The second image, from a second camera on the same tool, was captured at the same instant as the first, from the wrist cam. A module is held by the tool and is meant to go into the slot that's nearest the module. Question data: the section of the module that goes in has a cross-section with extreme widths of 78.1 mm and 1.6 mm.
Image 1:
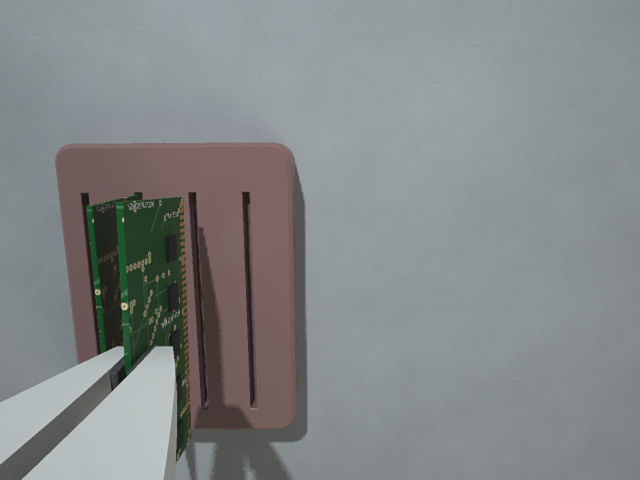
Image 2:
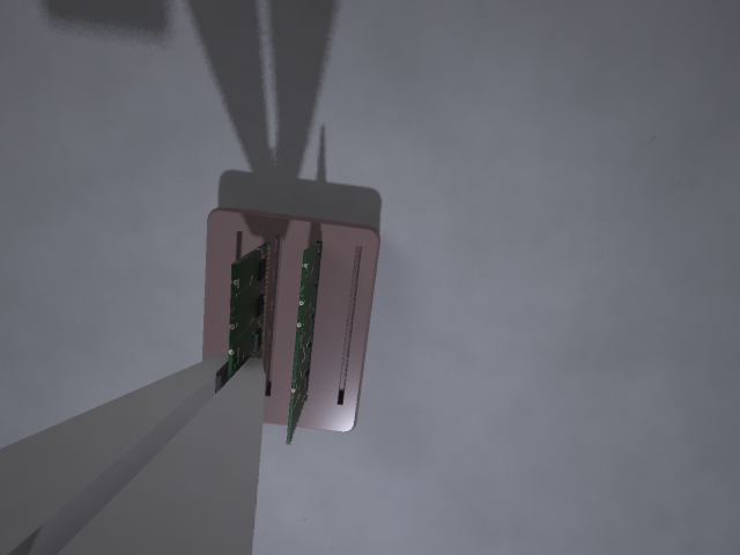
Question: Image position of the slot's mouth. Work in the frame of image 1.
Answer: (198, 305)
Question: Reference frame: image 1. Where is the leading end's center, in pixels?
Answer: (185, 321)
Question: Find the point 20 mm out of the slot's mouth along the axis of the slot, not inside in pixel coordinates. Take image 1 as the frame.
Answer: (181, 327)
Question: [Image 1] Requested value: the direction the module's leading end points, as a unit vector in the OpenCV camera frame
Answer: [0.05, -0.12, 0.99]
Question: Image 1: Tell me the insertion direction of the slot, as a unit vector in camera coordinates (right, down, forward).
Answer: [0.00, -0.19, 0.98]
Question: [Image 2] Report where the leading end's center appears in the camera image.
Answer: (263, 332)
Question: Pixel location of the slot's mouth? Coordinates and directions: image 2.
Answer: (273, 319)
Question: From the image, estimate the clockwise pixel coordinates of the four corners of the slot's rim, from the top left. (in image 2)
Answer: (276, 238), (282, 238), (270, 394), (265, 394)
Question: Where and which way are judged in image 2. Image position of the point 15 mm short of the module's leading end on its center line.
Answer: (252, 348)
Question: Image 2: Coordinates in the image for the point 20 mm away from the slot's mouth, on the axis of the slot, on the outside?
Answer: (260, 334)
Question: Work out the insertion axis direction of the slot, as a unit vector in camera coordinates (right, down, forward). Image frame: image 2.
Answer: [0.00, -0.19, 0.98]
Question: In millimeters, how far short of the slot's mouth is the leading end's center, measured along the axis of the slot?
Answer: 16 mm
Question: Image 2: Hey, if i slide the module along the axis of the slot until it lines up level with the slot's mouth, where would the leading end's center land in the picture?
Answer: (273, 320)
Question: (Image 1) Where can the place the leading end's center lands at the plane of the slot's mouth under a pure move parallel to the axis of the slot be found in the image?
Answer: (198, 304)
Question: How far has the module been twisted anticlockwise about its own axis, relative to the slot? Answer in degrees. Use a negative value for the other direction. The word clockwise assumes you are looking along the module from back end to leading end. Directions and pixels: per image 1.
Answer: 0
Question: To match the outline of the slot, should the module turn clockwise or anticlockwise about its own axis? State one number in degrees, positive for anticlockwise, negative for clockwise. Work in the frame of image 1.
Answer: 0
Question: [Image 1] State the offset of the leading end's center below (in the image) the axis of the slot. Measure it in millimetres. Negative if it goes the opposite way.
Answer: 0
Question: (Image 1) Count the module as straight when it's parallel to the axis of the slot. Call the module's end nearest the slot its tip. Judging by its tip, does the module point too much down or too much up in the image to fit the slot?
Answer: down
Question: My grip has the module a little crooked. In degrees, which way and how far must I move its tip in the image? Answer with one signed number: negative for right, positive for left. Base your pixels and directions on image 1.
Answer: 3°
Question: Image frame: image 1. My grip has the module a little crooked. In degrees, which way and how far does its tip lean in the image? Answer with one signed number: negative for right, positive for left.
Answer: -3°
